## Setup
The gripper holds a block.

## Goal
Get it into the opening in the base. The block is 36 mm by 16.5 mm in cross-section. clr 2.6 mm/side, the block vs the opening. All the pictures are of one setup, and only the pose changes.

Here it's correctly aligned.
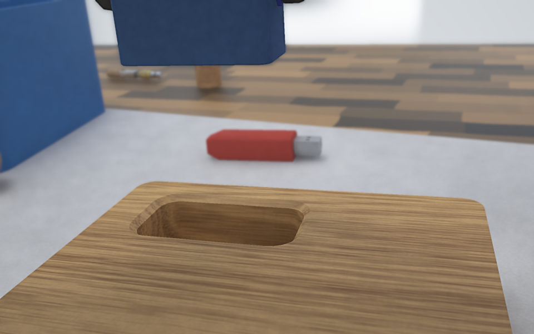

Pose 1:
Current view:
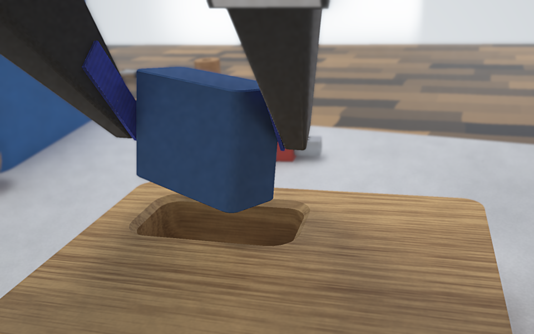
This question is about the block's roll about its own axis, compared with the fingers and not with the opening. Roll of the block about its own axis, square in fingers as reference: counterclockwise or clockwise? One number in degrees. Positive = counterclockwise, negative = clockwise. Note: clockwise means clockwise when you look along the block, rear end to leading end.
-25
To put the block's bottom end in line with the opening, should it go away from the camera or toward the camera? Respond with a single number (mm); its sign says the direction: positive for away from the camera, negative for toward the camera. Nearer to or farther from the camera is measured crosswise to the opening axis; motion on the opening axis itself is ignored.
-1
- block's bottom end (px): (202, 186)
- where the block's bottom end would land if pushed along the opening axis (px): (205, 216)

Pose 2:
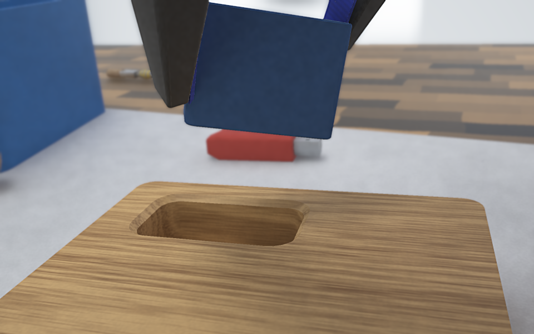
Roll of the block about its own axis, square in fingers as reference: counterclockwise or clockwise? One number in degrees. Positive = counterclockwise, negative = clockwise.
-23
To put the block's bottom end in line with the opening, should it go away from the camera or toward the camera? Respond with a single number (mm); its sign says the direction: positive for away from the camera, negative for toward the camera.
-4
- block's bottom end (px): (256, 125)
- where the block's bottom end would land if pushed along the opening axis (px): (261, 206)

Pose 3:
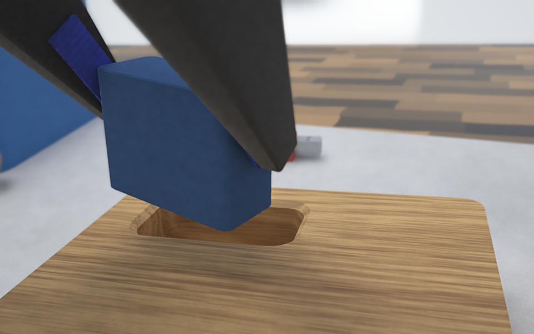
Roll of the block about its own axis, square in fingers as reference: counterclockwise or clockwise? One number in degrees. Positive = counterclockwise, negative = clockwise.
-2
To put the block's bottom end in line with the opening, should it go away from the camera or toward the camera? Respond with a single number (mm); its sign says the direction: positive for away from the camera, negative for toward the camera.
14
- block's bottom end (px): (188, 195)
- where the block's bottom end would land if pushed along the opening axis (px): (194, 247)

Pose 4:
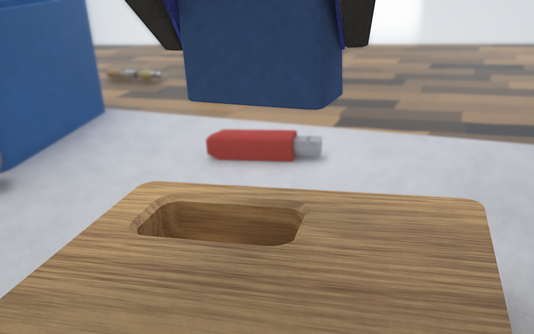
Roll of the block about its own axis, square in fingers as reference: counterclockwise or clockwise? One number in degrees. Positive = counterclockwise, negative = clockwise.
-11
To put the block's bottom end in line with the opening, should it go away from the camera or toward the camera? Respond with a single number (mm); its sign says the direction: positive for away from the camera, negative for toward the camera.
-3
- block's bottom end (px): (264, 97)
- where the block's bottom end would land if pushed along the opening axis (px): (271, 206)
